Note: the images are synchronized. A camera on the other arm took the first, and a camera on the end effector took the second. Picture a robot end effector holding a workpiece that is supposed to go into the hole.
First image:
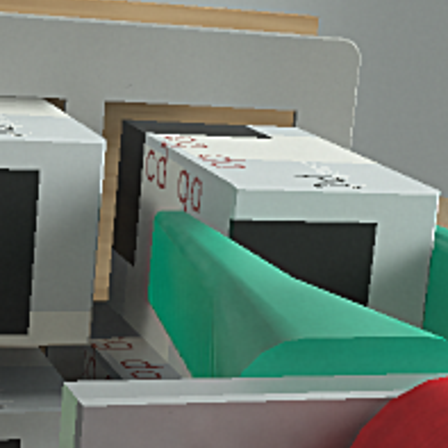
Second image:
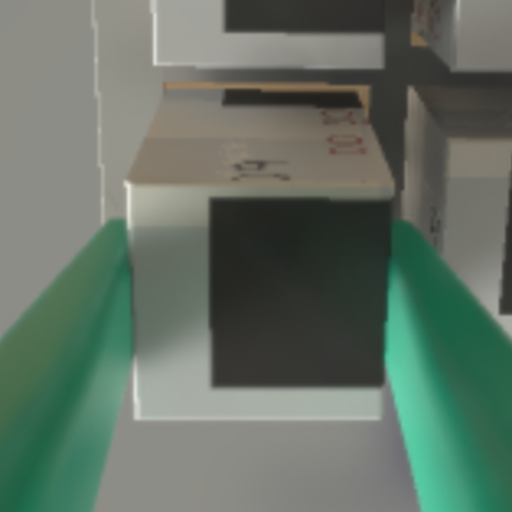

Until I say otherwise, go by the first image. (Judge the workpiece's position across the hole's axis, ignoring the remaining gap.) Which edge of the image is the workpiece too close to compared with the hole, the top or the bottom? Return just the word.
bottom
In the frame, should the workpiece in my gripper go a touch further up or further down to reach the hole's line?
up
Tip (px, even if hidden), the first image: (202, 213)
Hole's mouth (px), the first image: (194, 205)
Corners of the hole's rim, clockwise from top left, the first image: (105, 100), (297, 110), (277, 301), (89, 301)
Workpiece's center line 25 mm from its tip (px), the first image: (248, 244)
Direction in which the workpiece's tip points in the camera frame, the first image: [-0.39, -0.23, 0.89]
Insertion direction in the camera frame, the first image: [-0.39, -0.23, 0.89]
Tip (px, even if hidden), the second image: (261, 180)
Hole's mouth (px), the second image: (266, 183)
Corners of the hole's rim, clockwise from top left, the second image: (163, 82), (370, 85), (362, 278), (168, 276)
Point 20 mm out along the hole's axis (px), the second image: (266, 216)
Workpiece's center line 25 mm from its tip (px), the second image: (260, 223)
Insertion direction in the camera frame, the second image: [-0.04, -0.34, 0.94]
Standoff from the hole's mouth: 2 mm
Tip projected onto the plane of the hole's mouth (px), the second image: (261, 177)
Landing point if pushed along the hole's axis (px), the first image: (198, 211)
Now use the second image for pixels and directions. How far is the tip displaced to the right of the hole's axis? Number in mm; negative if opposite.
-1
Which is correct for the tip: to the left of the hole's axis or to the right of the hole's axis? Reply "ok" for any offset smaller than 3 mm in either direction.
ok
